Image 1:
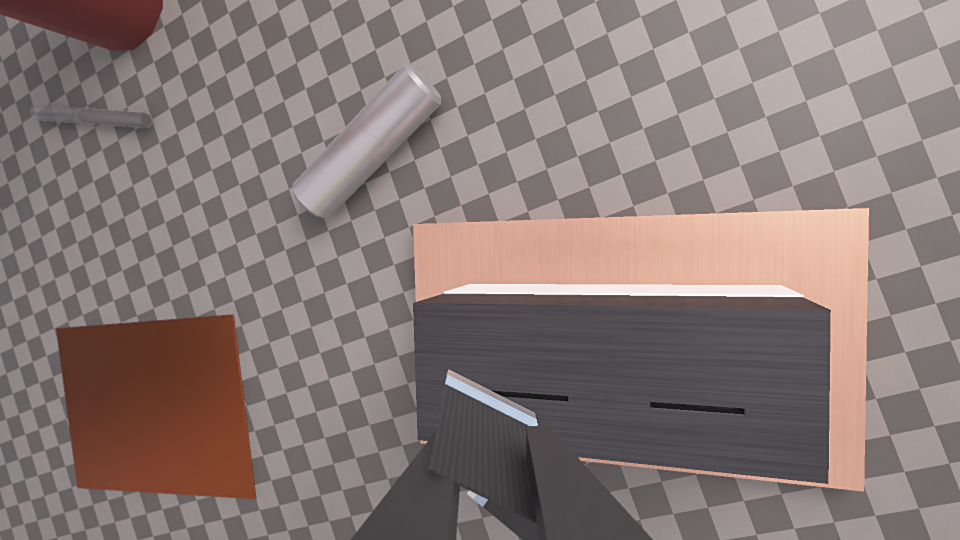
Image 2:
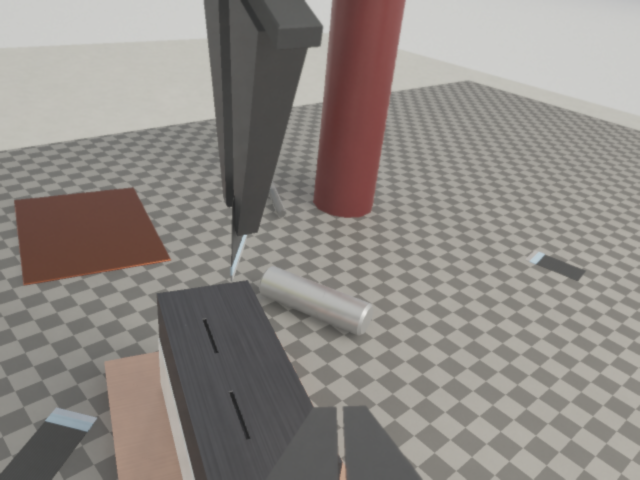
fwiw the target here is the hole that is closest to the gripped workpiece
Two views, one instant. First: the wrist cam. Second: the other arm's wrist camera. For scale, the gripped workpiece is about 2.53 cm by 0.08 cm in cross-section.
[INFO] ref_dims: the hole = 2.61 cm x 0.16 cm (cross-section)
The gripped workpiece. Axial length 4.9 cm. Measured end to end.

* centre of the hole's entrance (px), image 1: [528, 396]
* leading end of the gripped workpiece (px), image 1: [491, 392]
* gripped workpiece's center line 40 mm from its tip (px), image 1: [494, 474]
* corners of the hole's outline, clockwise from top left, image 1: [490, 391], [567, 396], [567, 401], [490, 395]
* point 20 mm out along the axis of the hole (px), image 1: [513, 416]
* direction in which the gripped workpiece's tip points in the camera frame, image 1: [0.02, -0.15, 0.99]
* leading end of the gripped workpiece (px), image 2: [238, 259]
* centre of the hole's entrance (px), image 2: [210, 335]
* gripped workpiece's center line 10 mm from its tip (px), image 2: [239, 245]
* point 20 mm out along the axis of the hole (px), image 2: [210, 301]
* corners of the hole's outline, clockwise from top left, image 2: [202, 319], [205, 318], [218, 352], [214, 353]
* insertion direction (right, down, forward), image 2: [-0.10, 0.87, 0.49]
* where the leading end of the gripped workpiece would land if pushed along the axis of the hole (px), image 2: [236, 330]
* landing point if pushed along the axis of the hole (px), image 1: [526, 357]
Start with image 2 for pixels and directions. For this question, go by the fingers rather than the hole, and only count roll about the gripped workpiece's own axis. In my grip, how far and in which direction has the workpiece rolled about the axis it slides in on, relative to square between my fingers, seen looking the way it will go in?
30° clockwise
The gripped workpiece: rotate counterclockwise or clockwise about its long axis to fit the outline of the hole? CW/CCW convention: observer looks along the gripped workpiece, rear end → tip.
counterclockwise
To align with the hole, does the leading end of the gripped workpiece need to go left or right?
left
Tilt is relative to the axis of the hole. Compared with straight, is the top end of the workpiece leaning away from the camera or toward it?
Toward
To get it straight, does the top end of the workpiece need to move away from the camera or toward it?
Away
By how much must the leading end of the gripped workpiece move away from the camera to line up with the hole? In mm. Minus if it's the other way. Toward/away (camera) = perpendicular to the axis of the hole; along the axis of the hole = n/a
-3.6
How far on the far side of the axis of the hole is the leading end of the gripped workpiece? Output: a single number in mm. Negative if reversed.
3.6
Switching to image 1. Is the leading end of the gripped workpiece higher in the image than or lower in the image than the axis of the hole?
higher
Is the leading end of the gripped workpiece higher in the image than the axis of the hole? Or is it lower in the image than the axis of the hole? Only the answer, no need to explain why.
higher
